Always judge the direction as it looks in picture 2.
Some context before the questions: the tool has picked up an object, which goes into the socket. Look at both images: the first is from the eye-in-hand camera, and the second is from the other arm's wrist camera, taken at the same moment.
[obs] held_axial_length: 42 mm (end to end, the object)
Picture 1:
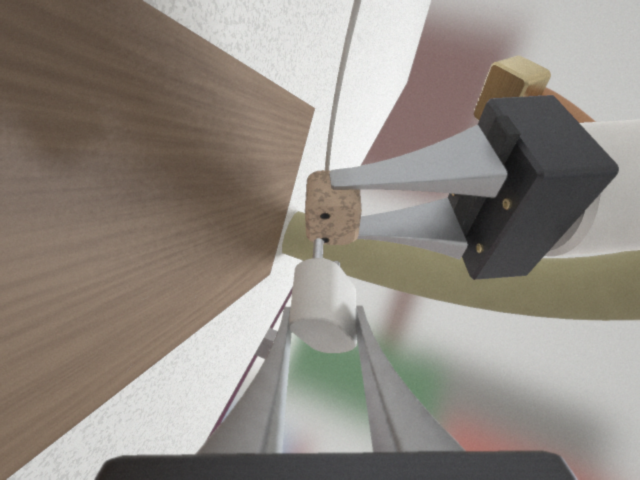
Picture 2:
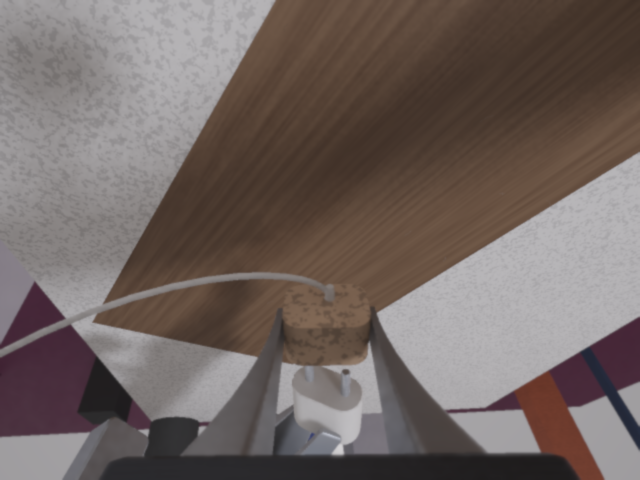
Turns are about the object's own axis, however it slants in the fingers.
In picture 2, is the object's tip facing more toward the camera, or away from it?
Toward
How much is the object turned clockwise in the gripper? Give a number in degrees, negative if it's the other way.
26
